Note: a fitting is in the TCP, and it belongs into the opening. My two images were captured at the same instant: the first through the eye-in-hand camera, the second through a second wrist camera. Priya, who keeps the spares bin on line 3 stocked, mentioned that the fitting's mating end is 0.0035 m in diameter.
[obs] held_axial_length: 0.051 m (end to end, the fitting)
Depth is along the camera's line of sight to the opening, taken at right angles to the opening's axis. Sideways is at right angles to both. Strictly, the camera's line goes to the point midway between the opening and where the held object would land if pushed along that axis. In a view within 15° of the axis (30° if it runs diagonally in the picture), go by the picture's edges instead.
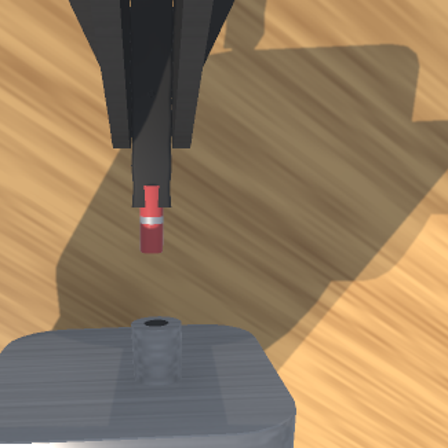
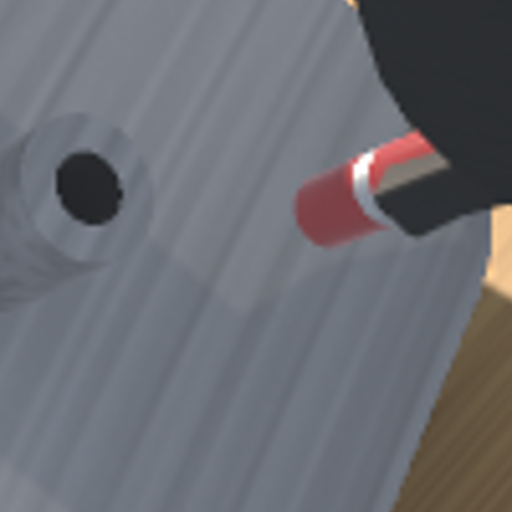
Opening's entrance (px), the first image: (156, 323)
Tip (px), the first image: (151, 251)
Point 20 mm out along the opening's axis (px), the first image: (151, 180)
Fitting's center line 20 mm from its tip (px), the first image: (151, 105)
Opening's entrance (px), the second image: (89, 188)
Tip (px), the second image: (323, 213)
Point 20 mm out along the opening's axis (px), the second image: (376, 48)
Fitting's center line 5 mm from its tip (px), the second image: (394, 183)
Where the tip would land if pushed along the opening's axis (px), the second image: (194, 267)
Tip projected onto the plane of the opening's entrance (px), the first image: (153, 311)
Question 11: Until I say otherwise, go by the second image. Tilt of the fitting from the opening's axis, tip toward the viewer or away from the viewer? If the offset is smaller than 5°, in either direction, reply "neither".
neither
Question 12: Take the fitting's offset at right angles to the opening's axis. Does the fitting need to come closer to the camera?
Yes.
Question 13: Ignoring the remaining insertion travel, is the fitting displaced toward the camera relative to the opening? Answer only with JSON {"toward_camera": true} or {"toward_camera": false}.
{"toward_camera": false}
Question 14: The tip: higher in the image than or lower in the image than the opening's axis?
Lower
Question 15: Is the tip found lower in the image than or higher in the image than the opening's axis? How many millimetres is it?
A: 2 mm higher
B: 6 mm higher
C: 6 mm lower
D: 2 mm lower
C
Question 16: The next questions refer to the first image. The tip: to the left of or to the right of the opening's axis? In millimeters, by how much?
0 mm
